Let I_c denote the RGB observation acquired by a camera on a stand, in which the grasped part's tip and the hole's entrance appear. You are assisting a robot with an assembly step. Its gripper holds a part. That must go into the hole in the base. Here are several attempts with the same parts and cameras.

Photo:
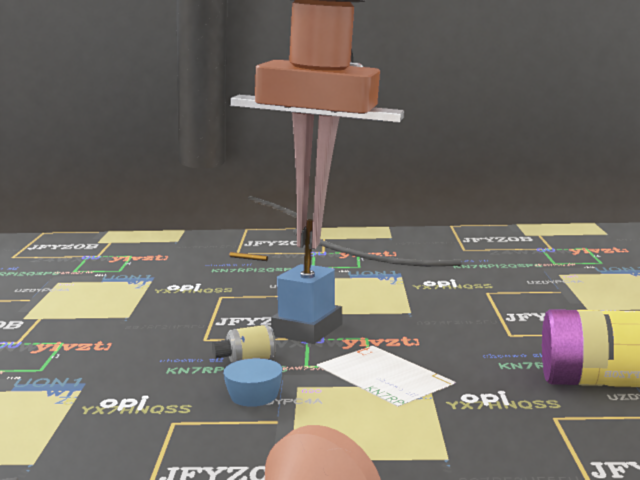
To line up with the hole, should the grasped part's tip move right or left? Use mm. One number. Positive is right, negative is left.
0.6
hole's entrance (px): [307, 272]

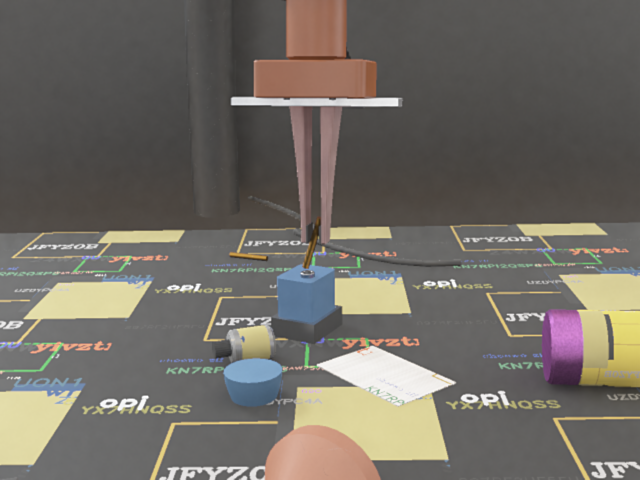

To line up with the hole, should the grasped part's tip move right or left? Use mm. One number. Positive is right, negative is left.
1.5
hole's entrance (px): [307, 272]

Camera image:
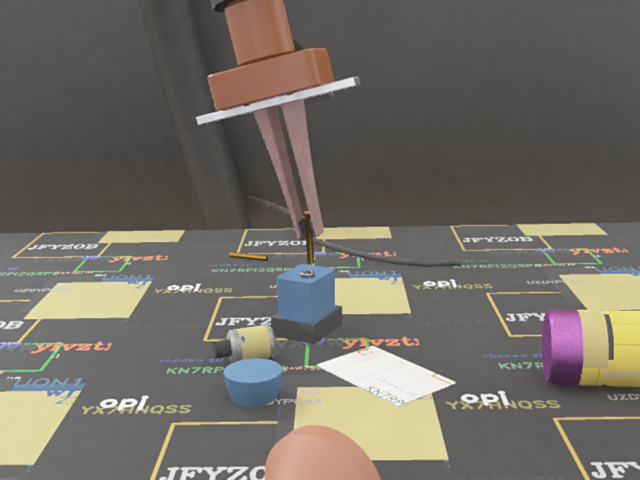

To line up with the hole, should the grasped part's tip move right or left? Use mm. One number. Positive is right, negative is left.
-2.7
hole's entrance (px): [307, 272]

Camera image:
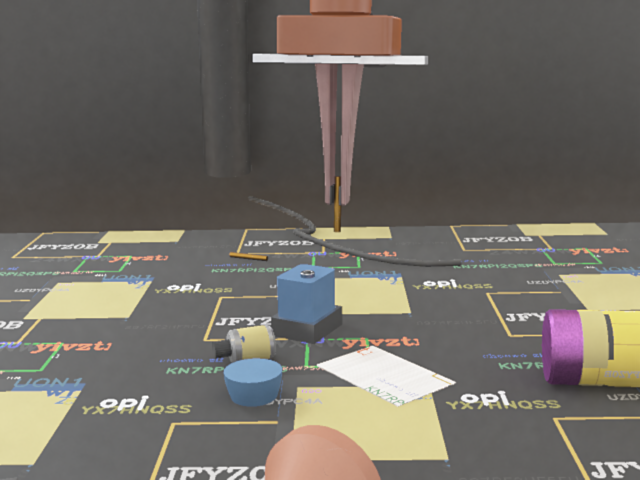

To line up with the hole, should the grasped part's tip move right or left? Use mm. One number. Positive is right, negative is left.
-23.5
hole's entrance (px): [307, 272]

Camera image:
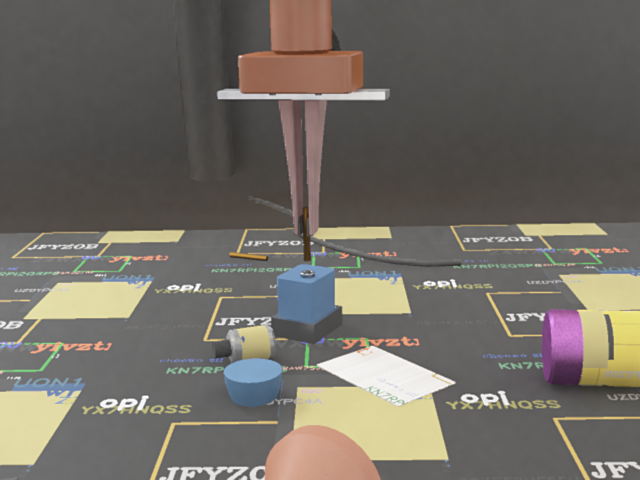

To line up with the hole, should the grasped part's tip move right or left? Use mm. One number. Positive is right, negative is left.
0.0
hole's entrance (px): [307, 272]

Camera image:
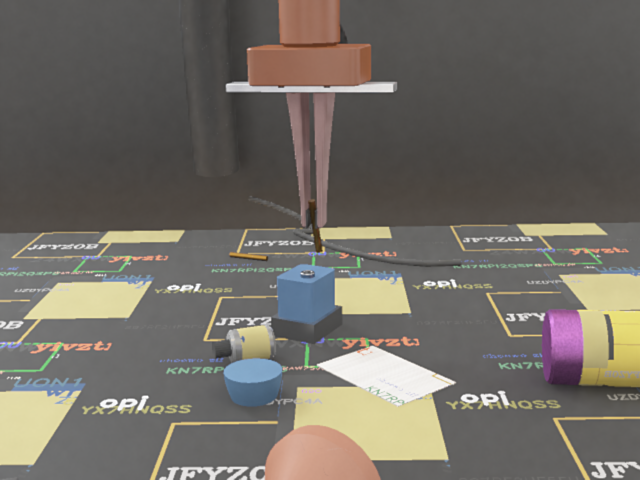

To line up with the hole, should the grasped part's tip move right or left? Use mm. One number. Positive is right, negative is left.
-9.6
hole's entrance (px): [307, 272]

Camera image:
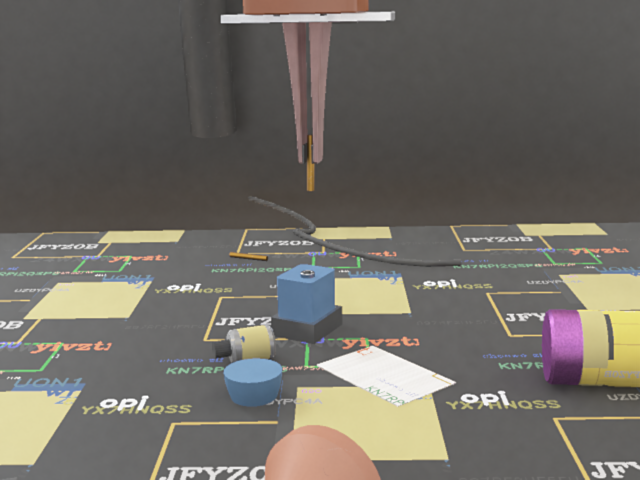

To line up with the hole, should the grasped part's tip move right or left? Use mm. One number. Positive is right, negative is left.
-4.0
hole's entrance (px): [307, 272]

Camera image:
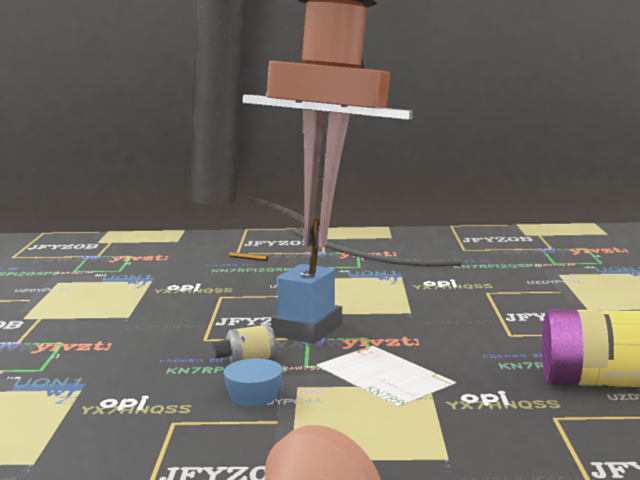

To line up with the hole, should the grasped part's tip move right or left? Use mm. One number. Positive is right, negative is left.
-3.7
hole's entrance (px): [307, 272]
